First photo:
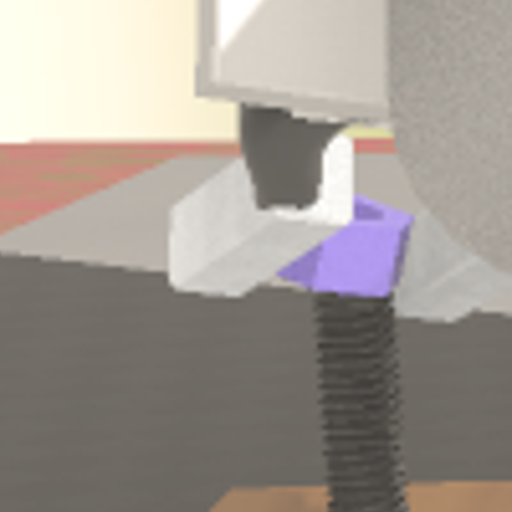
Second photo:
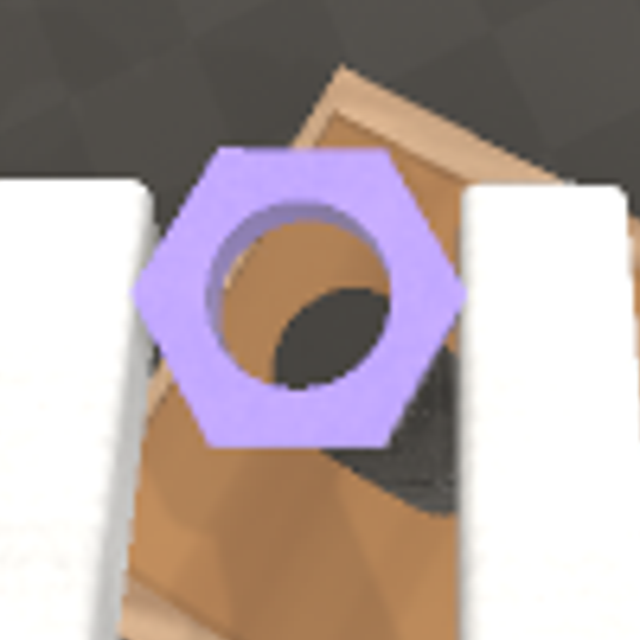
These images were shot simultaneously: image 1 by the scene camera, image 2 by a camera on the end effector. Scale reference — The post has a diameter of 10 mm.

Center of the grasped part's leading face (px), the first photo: (327, 275)
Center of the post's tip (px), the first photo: (353, 296)
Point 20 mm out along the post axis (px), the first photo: (341, 129)
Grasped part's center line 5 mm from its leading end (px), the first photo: (336, 235)
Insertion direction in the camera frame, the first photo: [0.05, 0.98, 0.20]
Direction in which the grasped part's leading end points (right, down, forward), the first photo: [-0.22, 0.95, 0.22]
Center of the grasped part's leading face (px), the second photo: (306, 308)
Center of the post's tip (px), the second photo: (347, 366)
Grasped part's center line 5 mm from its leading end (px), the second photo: (302, 300)
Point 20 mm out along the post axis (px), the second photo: (243, 285)
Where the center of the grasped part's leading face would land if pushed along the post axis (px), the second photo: (317, 317)
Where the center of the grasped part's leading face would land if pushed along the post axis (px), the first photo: (328, 294)

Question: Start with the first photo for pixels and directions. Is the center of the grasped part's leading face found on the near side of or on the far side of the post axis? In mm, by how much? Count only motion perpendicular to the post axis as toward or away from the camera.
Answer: 2.2 mm to the far side

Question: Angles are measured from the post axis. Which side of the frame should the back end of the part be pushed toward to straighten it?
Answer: Left
